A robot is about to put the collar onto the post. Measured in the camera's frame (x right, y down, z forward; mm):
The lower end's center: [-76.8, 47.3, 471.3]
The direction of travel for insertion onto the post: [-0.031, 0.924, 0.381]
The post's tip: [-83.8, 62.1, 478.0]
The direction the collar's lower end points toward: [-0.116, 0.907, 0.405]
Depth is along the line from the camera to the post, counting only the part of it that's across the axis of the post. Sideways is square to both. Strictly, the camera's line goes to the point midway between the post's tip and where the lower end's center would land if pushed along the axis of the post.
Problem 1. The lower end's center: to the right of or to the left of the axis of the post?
right

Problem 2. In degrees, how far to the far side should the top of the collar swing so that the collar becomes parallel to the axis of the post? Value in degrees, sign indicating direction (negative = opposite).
+2

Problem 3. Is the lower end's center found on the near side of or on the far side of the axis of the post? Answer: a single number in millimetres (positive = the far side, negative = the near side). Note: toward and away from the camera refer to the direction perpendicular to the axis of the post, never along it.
-1.6

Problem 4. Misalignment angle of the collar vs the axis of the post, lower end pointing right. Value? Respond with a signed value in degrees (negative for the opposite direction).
-5
